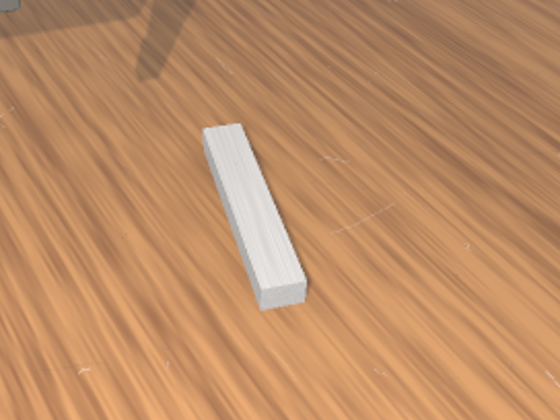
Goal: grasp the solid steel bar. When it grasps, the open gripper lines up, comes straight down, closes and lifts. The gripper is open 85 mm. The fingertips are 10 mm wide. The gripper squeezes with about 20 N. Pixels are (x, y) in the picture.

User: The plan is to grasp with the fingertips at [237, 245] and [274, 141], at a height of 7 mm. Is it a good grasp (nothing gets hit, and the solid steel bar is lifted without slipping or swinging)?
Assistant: No.
